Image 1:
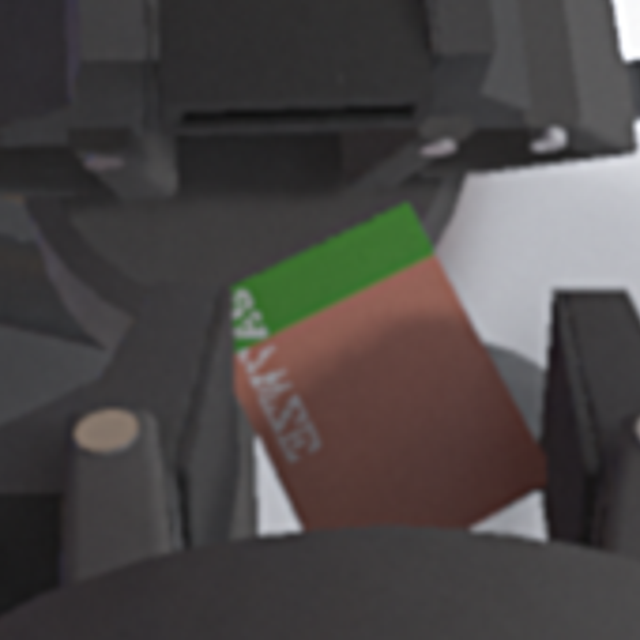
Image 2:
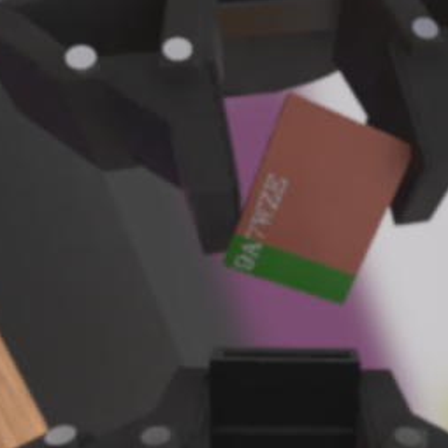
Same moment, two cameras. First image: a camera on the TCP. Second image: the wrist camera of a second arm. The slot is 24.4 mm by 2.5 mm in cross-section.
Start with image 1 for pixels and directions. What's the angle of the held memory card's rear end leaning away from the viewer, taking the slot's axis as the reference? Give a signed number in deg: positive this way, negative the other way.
+6

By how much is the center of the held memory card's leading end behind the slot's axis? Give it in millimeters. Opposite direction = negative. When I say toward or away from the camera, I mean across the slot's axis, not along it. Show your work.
Image 1: leading end at [303, 253], slot at [298, 116]
Image 2: leading end at [284, 284], slot at [285, 353]
Let g be the gap along the axis, d the offset away from image 1's camera, and s the offset to the right in image 1
s ≈ -0.9 mm
In image 1 it looks 14.2 mm out along the axis: 0.88 g + 0.47 d = 14.2
In image 2 it looks 12.7 mm out along the axis: 0.93 g - 0.37 d + 0.06 s = 12.7
Solving: g = 14.7 mm, d = 2.6 mm
So: +2.6

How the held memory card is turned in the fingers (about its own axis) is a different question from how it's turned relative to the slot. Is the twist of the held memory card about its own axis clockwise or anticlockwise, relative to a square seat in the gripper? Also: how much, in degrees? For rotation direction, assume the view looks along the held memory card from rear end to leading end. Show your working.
Across its leading end, its midline runs from [195, 306] to [406, 204]
Square in the fingers, that would run from [196, 307] to [407, 202]
So it's rolled about 2° clockwise
So: Clockwise, 2 degrees

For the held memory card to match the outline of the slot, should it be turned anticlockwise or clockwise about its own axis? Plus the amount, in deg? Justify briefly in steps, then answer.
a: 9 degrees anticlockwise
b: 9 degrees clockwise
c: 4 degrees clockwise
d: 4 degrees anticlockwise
Across its leading end, its midline runs from [195, 306] to [406, 204]
Matched to the slot, that would run from [195, 300] to [404, 210]
So it's rolled about 9° anticlockwise
So: b

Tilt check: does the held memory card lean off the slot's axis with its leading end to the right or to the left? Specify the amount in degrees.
Left, 20 degrees

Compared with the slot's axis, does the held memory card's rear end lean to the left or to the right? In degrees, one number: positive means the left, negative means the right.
-20

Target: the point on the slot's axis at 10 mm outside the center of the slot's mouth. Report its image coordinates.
[307, 200]

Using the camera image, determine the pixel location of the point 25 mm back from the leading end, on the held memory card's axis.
[415, 475]

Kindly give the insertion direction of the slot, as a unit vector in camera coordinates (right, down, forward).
[-0.15, -0.88, 0.46]

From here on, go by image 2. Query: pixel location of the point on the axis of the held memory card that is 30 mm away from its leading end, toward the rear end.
[349, 130]

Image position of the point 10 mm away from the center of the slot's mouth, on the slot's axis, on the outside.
[286, 305]

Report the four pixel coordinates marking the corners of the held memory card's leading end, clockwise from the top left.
[222, 262], [340, 301], [343, 305], [222, 266]

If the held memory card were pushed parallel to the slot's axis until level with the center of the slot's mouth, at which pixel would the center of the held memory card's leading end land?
[282, 358]

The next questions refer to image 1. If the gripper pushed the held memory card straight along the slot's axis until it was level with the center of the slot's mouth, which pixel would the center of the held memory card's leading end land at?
[291, 127]
